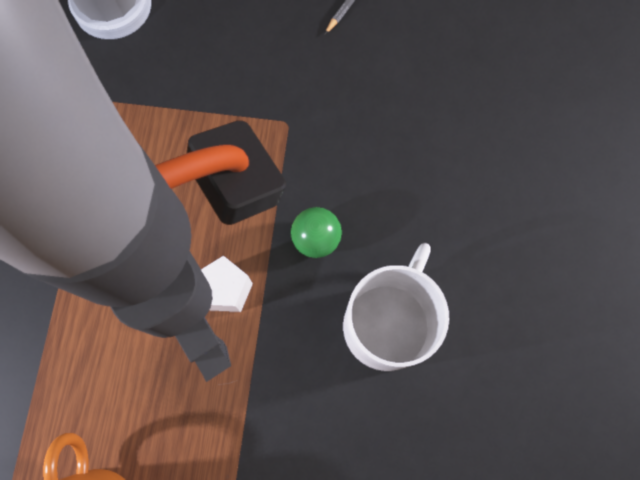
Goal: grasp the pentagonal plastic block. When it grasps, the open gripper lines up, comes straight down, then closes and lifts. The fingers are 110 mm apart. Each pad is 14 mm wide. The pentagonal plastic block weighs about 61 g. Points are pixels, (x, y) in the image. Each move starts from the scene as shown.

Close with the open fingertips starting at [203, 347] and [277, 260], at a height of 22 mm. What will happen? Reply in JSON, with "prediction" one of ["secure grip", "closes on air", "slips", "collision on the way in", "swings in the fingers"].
{"prediction": "slips"}

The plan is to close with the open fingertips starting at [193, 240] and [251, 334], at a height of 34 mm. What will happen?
It's held firmly, and lifts cleanly.

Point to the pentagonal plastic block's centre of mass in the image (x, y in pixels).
[224, 286]

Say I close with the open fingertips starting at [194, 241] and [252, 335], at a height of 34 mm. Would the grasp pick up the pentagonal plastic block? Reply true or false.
true

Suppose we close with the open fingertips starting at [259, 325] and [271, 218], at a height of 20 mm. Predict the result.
The fingers miss it, and close on air.

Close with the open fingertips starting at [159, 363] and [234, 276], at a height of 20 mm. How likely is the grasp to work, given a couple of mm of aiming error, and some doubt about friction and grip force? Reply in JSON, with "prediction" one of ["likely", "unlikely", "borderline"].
{"prediction": "unlikely"}

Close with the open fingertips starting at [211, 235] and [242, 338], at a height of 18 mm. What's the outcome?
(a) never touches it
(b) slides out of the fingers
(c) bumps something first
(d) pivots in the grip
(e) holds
e

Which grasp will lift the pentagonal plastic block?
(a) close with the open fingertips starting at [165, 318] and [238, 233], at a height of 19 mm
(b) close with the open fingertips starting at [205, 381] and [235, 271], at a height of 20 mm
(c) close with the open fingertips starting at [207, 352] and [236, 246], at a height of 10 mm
(c)

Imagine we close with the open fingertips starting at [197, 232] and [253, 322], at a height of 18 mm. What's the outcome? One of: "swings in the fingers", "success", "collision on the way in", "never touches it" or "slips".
success

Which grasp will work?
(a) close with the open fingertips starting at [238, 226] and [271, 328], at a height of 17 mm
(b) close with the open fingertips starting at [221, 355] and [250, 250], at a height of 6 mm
(b)
